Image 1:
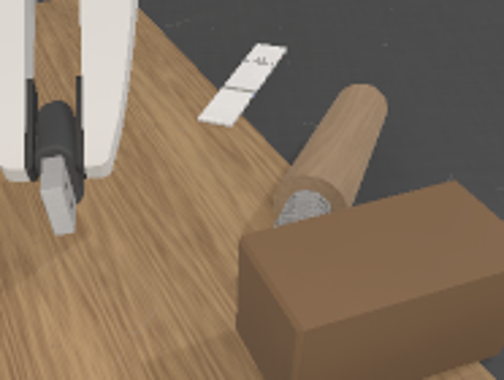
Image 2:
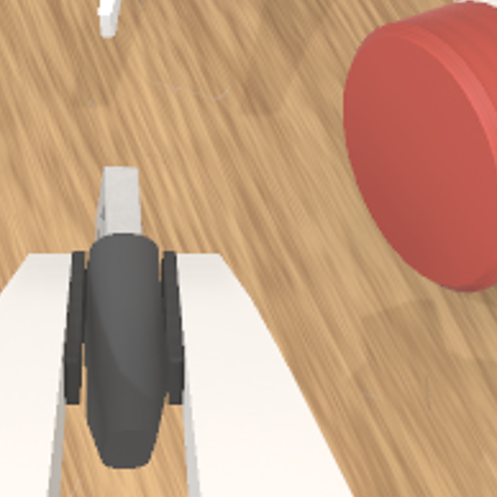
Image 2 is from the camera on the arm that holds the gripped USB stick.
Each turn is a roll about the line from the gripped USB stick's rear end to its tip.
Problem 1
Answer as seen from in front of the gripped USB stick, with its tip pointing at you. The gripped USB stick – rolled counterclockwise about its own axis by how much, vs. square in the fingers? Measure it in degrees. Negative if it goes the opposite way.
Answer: 6
